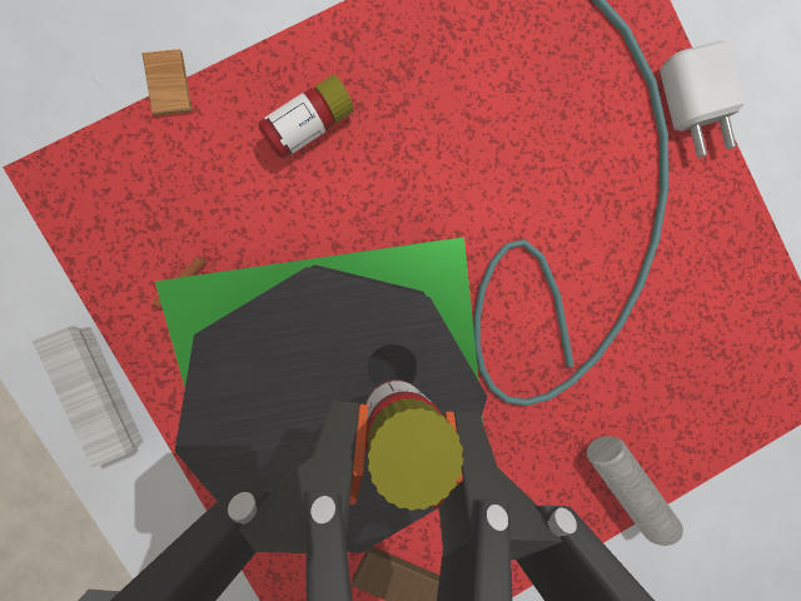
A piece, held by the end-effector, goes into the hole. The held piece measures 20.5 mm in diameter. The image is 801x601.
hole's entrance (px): (392, 368)
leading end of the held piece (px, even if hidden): (394, 408)
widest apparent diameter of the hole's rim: 51 px
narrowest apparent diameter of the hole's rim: 48 px
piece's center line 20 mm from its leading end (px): (400, 422)
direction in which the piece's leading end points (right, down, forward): [-0.11, 0.13, 0.99]
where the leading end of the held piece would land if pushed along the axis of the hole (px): (390, 379)
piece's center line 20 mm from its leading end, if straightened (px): (398, 443)
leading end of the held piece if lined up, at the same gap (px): (396, 395)
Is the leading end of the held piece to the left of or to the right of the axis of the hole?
left
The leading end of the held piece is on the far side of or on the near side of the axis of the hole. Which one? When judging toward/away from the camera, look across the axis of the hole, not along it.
far side
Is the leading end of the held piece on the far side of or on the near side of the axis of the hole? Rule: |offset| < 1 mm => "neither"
far side
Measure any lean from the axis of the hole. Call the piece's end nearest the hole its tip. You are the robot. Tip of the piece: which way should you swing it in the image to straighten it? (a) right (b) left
a
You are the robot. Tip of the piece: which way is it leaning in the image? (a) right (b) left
b
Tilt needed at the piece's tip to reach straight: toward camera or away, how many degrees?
Toward, 17°
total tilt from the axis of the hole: 17°
